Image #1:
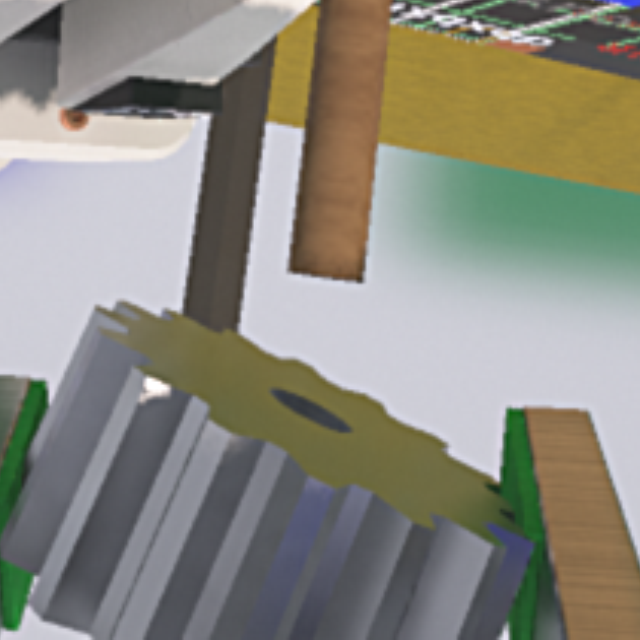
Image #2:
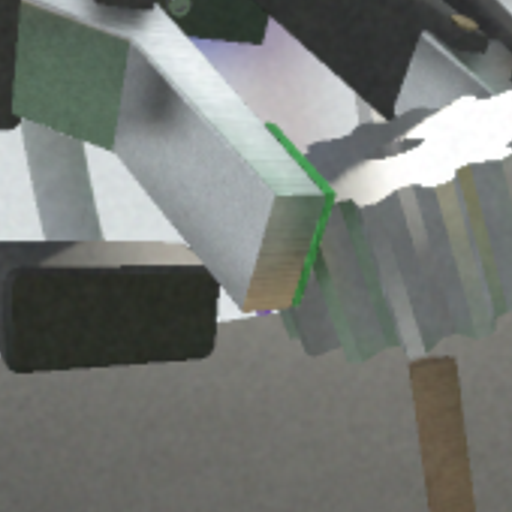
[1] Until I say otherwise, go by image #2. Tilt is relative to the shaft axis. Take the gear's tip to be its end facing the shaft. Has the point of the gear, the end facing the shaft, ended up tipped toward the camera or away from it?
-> Away from it
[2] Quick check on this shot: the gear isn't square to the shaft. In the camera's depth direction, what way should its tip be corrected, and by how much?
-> Toward the camera, 16°
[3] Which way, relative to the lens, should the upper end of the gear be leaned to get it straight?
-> Away from the lens
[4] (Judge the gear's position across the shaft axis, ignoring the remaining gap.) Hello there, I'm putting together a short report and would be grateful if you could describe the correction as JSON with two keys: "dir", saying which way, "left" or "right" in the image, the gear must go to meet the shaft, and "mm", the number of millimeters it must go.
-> {"dir": "left", "mm": 1.9}
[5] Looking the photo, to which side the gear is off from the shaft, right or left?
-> Right
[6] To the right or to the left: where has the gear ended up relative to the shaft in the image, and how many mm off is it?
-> To the right, 1.9 mm
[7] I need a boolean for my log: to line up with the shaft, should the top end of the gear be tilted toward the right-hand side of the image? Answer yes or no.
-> yes
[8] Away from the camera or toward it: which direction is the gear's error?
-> Toward the camera.
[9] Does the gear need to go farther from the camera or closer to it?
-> Farther from the camera, by 2.3 mm.
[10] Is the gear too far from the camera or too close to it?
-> Too close to the camera, by 2.3 mm.
